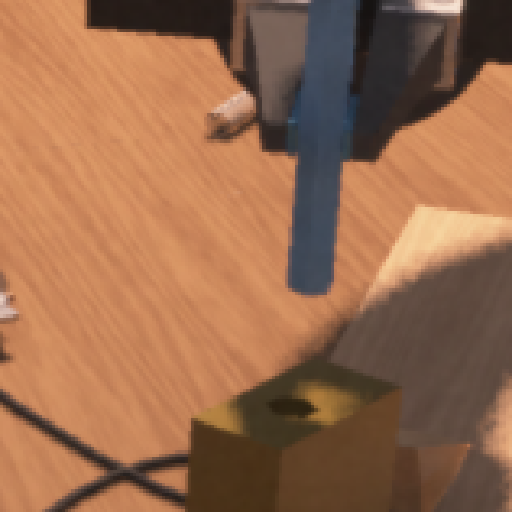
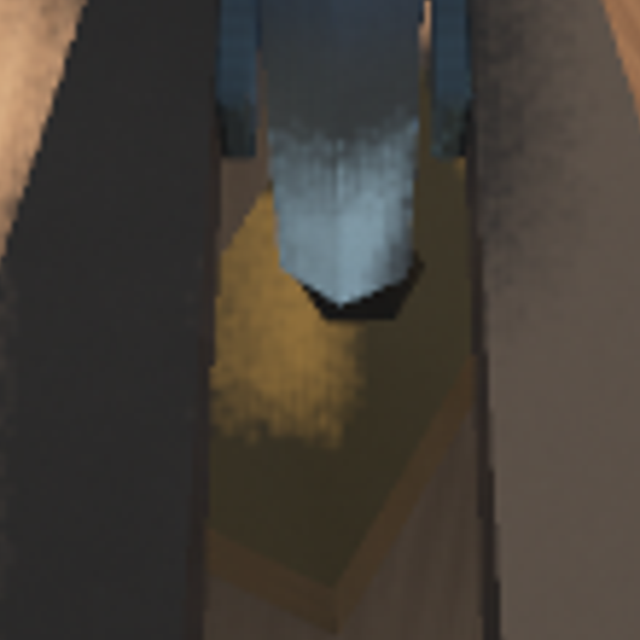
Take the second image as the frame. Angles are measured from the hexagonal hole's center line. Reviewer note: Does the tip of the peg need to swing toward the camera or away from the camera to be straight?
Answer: The tip needs to swing 8° away from the camera.
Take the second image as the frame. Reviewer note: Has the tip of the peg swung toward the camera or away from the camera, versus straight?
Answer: The tip has swung 8° toward the camera.
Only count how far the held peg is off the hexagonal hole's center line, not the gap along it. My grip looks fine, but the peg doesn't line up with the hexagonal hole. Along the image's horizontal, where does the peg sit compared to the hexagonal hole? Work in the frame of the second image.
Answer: To the left of it.
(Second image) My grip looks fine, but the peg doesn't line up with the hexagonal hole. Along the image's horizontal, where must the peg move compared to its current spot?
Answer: To the right of it.
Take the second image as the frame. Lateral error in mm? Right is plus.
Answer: -1 mm
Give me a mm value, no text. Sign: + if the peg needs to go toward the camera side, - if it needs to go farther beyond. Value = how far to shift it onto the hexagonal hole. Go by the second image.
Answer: -6
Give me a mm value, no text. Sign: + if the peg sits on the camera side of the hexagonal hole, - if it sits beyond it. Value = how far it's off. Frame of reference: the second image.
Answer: 6
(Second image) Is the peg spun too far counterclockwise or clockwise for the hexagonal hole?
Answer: Counterclockwise
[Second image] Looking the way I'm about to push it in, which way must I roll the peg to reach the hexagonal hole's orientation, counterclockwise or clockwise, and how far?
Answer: Clockwise, 24°.
